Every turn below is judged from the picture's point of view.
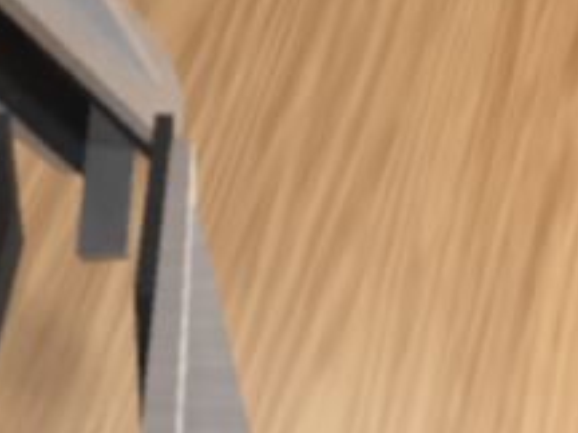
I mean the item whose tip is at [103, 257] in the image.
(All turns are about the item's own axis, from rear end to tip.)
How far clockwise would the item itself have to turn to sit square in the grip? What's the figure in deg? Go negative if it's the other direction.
-18
